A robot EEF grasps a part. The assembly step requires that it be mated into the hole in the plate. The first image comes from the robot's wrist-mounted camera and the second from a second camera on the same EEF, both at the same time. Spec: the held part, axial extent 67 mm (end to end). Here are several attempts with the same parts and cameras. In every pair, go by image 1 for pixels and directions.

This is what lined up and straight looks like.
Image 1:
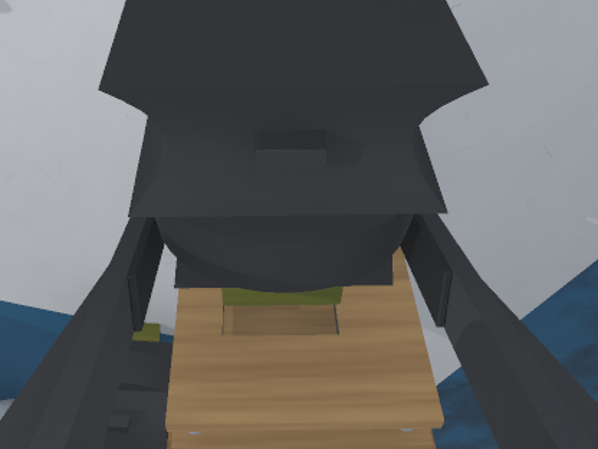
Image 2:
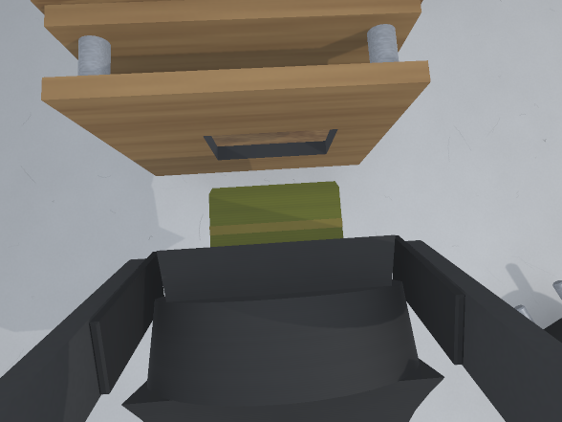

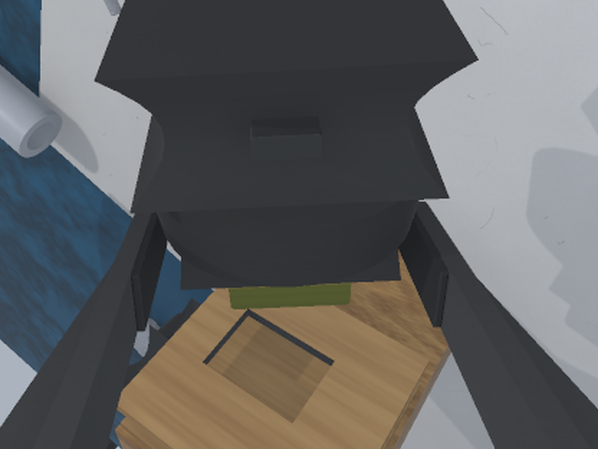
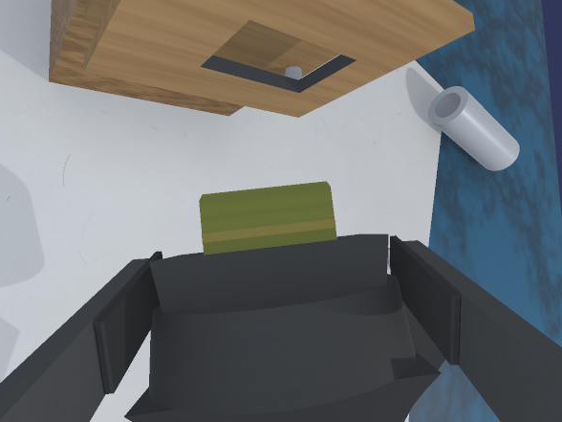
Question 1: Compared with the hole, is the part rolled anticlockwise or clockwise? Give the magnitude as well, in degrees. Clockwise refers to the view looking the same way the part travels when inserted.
36° anticlockwise
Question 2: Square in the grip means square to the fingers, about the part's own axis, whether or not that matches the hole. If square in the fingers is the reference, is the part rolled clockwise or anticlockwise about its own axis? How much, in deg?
0°
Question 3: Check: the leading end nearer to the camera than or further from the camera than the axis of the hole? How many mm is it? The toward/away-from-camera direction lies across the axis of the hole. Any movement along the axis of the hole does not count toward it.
7.2 mm further
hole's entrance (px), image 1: [268, 361]
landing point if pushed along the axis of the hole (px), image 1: [285, 338]

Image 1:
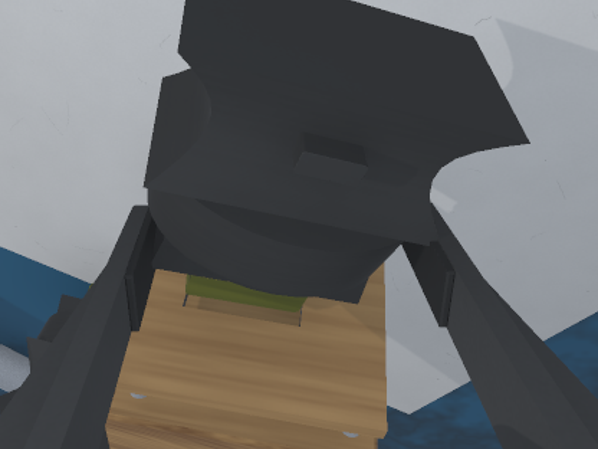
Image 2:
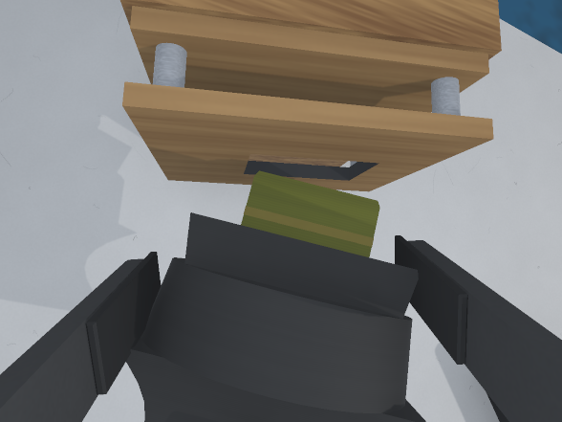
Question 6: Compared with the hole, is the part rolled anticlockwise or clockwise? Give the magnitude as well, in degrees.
9° anticlockwise
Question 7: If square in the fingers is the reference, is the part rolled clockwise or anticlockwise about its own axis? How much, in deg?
0°
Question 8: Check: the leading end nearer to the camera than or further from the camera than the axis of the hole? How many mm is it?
1.7 mm nearer
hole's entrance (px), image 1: [247, 281]
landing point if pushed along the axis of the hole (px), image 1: [240, 286]

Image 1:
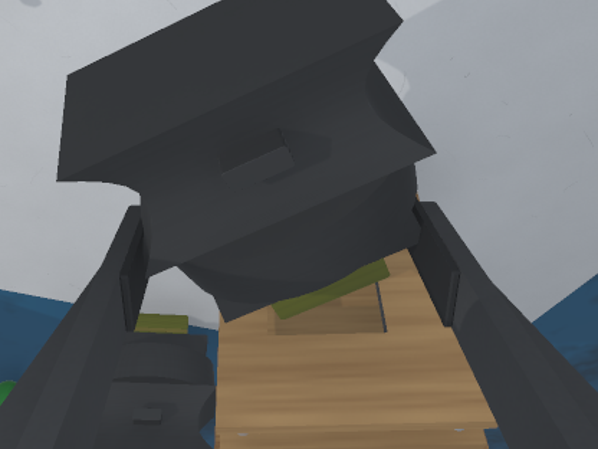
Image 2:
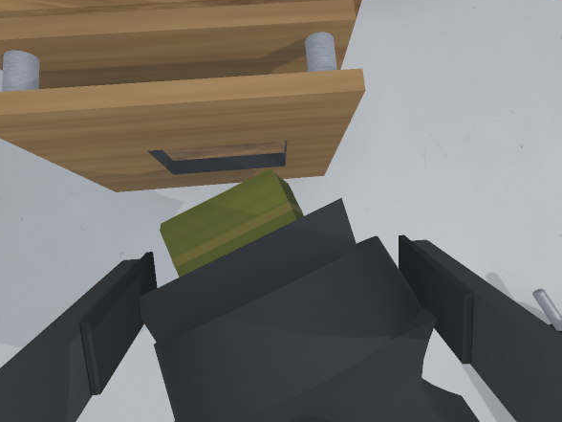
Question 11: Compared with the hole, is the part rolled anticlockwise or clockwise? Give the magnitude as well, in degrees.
11° anticlockwise
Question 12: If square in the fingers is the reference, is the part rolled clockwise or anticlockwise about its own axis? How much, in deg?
11° anticlockwise
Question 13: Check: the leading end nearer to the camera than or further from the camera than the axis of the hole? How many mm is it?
2.0 mm further
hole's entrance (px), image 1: [323, 297]
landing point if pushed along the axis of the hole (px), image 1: [323, 290]

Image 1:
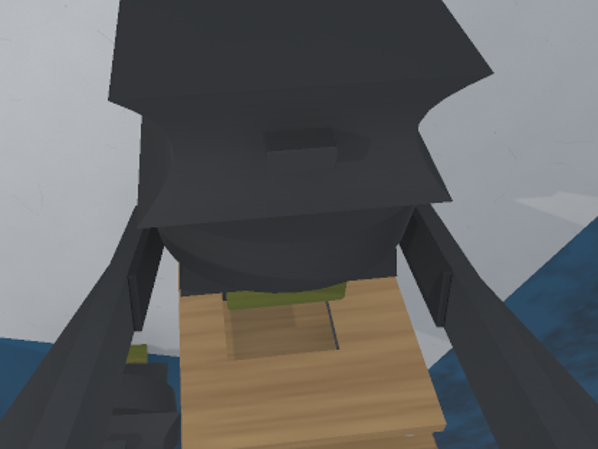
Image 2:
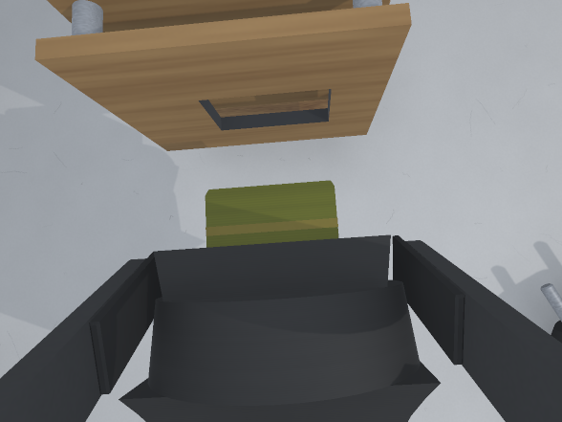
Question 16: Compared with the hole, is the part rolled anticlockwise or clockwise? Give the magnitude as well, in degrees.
0°
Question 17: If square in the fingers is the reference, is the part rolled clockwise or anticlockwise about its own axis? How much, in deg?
6° anticlockwise
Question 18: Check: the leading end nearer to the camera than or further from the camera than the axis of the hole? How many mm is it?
0.7 mm further
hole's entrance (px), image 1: [278, 320]
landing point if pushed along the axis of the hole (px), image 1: [278, 317]
